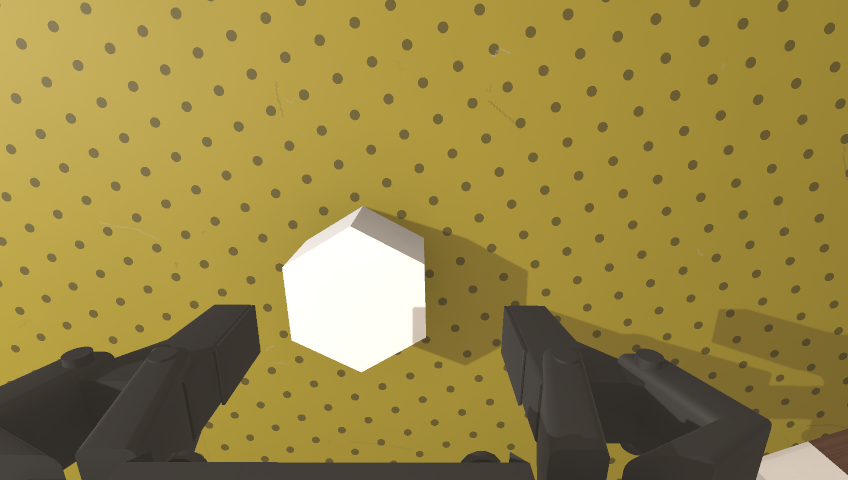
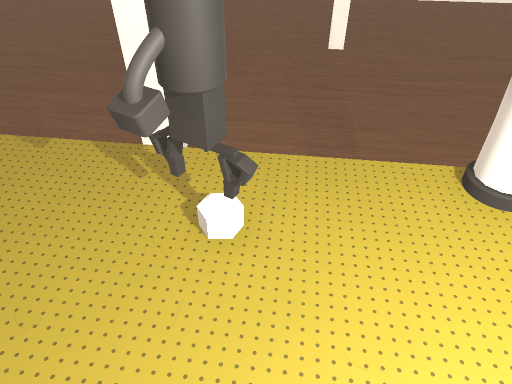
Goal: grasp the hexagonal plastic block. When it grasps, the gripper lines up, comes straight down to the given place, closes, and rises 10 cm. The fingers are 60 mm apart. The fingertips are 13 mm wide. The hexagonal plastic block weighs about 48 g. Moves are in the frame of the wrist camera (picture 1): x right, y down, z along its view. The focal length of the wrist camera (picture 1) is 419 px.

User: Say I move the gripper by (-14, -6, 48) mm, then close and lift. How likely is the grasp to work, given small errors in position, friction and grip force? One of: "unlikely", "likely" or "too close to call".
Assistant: likely

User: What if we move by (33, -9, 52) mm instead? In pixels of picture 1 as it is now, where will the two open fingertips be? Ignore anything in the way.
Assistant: (404, 275) and (566, 275)

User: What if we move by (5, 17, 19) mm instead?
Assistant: (300, 372) and (506, 372)

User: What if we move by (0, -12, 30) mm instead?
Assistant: (296, 272) and (484, 273)
